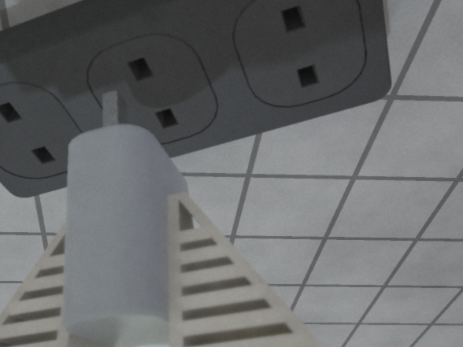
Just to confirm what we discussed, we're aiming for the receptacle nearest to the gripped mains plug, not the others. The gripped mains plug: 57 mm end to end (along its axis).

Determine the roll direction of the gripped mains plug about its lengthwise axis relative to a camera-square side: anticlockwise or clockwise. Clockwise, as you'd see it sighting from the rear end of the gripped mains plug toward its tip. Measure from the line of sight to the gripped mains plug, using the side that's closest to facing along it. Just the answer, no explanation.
Anticlockwise

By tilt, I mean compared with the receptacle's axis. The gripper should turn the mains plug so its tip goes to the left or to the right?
So the tip goes to the right.

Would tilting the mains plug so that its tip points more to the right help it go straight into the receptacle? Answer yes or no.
yes

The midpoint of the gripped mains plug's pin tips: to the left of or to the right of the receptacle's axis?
Left

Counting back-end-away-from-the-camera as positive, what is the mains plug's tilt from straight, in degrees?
13 degrees

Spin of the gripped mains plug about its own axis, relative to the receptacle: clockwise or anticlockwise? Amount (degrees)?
Clockwise, 2°

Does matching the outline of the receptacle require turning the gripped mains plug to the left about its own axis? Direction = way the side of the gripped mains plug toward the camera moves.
Yes

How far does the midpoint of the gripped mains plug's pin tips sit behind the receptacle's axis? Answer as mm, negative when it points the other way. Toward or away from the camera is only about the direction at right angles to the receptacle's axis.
-6.7

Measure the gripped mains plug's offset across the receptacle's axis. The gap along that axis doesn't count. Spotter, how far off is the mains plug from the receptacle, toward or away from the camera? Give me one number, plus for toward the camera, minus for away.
+6.7 mm
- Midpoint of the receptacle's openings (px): [154, 94]
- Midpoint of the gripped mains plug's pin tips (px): [130, 118]
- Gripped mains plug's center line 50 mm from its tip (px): [138, 303]
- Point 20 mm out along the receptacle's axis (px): [154, 140]
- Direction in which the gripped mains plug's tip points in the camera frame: [-0.07, -0.82, 0.57]
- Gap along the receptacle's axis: 17.8 mm
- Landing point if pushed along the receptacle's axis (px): [132, 78]
